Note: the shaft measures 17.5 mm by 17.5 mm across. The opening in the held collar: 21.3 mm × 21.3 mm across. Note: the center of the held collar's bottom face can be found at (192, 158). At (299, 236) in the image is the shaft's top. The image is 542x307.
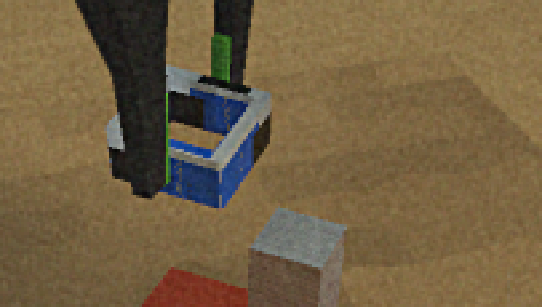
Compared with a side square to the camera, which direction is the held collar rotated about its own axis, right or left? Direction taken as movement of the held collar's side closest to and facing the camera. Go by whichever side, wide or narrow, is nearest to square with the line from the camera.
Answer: left
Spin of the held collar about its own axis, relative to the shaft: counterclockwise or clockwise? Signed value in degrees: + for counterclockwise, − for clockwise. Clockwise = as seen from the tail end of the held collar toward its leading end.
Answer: -1
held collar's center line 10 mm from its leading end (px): (191, 122)
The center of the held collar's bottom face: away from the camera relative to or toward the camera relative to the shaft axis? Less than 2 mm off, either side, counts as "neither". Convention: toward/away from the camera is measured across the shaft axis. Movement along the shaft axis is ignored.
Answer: away
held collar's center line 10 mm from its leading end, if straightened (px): (192, 120)
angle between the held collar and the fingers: 8°
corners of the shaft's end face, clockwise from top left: (277, 207), (346, 226), (321, 268), (249, 248)
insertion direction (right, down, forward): [-0.06, 0.74, 0.67]
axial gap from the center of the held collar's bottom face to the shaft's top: 13 mm
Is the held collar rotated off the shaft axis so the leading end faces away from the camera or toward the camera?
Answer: away
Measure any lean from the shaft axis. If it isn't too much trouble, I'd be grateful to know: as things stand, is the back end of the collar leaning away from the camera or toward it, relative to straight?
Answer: Toward
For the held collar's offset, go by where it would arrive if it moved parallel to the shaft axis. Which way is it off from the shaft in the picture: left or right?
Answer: Left
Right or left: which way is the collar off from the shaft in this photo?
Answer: It's off to the left.
